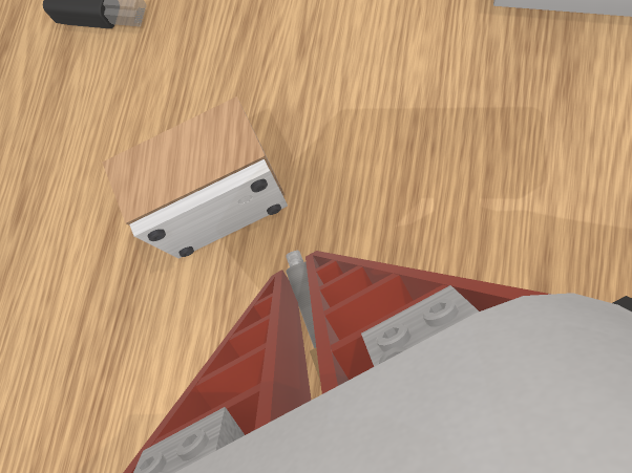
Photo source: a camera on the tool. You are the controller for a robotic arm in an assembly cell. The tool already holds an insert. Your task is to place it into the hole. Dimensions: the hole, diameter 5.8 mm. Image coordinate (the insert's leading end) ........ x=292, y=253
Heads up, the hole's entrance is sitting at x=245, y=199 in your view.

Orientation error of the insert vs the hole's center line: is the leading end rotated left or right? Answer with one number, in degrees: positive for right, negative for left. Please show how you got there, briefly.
Leading end at x=292, y=253
10 mm back along its center line: x=302, y=280
If it were straight, that would be at x=304, y=279
The difference has a component of 2.2 px left
At about 2.96 px/mm, that's 2.2 / 2.96 = 0.7 mm
Its tail end leans asin(0.7 / 10) = 4° that way, so its leading end points right
Answer: 4
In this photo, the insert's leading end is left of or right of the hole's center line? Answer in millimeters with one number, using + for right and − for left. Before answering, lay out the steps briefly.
Leading end at x=292, y=253, hole at x=245, y=199
Gap along the axis ≈ 25.4 mm
Pushed straight in, it lands at x=263, y=190
Its miss has a component of 19.9 px right
Scale that way ≈ 2.82 px/mm
Offset = 19.9 / 2.82 = 7.1 mm
Answer: 7.1
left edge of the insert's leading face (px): x=285, y=255
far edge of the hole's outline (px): x=246, y=202
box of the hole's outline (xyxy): [237, 195, 252, 203]
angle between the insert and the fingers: 60 degrees
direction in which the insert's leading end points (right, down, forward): [-0.35, -0.90, 0.27]
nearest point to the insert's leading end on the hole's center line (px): x=274, y=262
